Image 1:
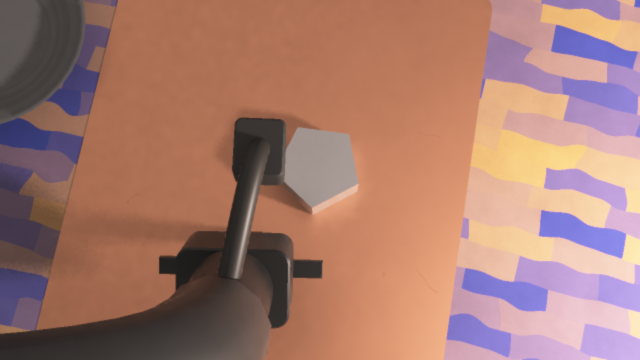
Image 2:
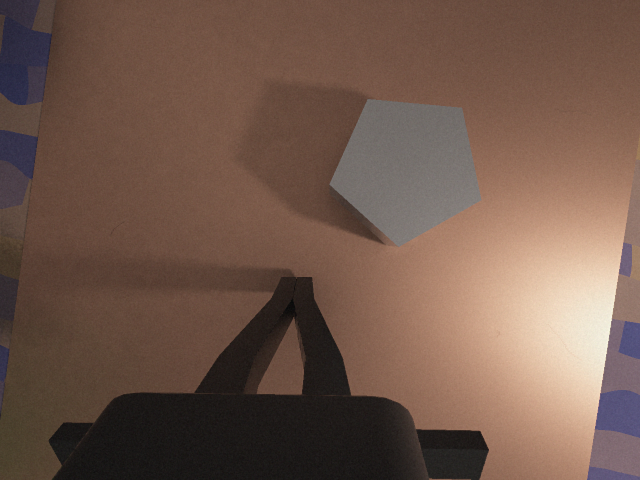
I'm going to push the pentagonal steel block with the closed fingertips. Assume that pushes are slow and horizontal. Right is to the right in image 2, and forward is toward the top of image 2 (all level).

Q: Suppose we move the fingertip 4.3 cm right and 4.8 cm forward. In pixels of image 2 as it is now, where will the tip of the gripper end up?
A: (378, 196)

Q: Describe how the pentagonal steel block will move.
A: It slides along with almost no turn.
